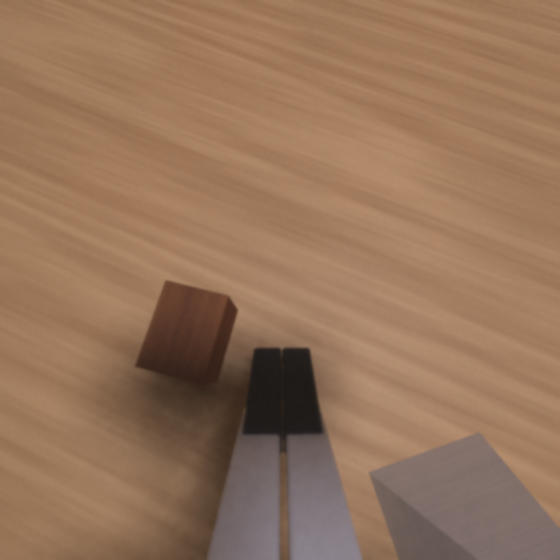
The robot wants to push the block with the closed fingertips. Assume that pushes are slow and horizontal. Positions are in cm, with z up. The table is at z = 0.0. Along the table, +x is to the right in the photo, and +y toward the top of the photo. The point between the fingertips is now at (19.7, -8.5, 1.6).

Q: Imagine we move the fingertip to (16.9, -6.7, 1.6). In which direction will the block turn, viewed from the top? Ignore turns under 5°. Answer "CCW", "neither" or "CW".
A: CCW

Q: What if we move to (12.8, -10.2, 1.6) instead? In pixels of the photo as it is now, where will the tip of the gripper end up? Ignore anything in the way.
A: (63, 414)
